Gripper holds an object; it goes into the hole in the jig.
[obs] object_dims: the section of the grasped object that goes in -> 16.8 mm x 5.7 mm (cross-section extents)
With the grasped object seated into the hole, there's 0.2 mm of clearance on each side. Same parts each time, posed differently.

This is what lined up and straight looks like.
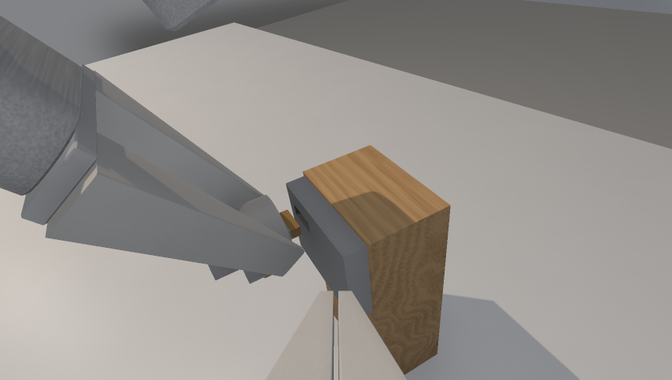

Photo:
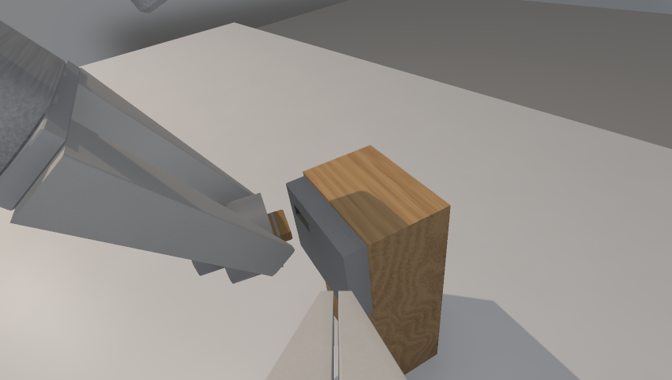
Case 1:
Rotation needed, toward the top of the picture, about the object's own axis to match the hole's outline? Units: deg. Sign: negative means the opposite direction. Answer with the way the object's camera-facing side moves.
7

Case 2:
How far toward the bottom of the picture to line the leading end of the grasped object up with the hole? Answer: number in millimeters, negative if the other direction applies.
0.5

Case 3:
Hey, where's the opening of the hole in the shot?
(301, 218)

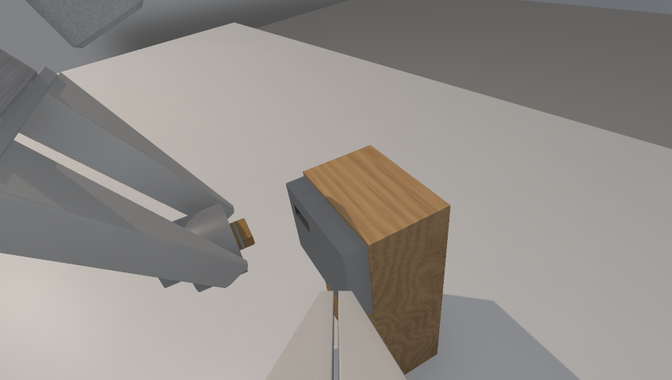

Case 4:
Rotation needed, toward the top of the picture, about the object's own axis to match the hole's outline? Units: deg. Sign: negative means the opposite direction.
0

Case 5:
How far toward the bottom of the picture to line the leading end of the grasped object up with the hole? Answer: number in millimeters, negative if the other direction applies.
5.1

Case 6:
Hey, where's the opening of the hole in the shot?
(301, 218)

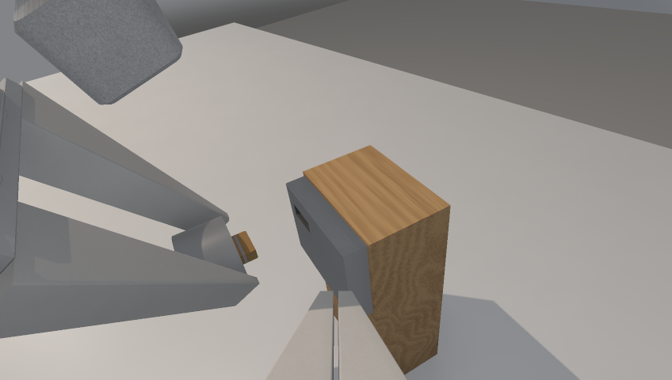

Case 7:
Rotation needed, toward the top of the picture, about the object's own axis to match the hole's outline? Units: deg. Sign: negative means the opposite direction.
0

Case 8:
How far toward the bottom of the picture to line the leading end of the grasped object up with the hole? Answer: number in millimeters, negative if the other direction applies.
-1.6

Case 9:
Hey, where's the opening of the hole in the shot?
(301, 218)

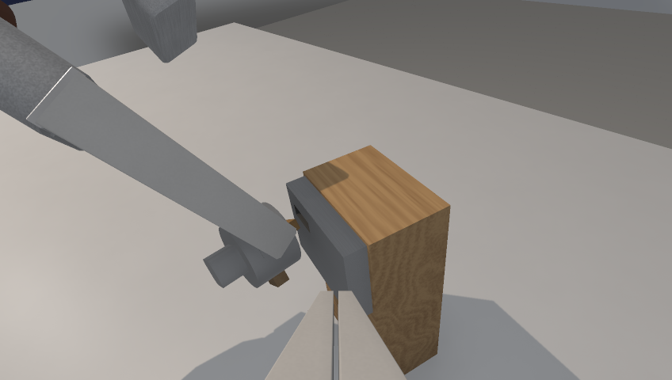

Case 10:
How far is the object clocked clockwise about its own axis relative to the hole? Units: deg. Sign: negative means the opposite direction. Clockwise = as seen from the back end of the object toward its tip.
-34

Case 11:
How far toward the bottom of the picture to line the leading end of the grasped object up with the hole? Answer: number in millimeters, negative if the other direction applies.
-0.5

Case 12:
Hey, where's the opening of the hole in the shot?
(301, 218)

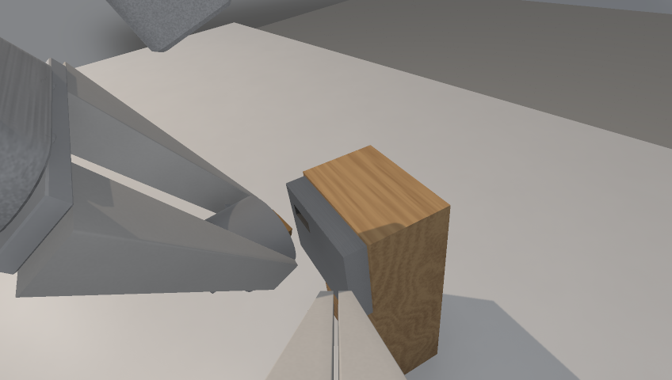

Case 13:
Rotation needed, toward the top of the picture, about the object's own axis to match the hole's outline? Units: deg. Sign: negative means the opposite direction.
17

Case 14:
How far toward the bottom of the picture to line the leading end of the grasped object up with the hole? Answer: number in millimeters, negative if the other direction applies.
2.5

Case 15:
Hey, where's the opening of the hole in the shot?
(301, 218)

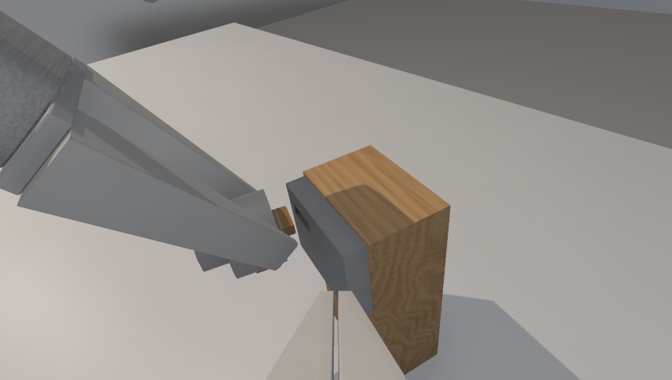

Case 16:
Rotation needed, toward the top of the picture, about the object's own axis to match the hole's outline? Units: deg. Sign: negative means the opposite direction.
1

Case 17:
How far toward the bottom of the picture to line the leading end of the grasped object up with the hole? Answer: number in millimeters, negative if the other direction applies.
2.1

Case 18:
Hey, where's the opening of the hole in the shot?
(301, 218)

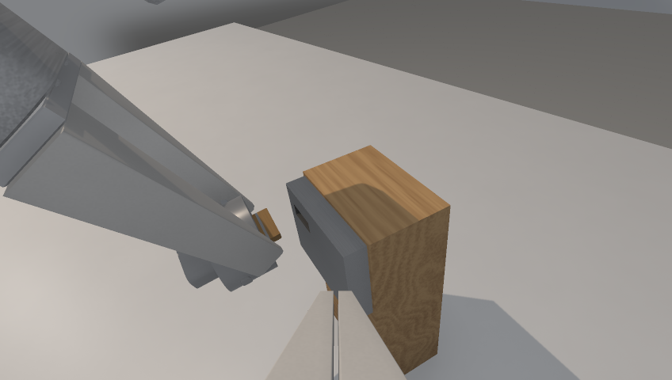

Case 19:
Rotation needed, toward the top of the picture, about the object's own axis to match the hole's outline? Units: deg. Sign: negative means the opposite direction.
22

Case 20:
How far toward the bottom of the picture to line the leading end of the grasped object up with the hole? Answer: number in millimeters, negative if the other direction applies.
3.8

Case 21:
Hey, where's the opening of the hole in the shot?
(301, 218)
